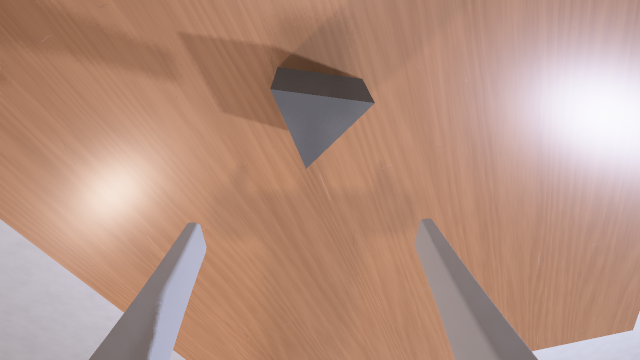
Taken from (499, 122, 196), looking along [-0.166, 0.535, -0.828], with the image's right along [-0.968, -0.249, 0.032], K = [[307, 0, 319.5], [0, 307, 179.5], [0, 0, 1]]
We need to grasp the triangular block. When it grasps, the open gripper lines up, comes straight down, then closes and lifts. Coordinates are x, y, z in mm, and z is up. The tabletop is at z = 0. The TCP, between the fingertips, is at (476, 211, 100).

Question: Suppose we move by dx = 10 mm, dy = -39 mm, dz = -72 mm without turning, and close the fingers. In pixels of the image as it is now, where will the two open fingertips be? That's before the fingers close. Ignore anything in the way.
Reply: (224, 87) and (391, 87)

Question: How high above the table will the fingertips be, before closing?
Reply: 29 mm

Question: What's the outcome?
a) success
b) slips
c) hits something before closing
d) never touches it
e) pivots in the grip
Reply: a
